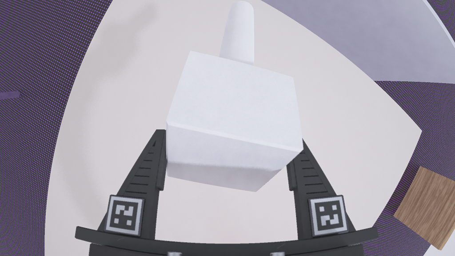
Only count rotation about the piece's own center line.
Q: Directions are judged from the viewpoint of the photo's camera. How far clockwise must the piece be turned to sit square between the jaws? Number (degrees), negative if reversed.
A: -14
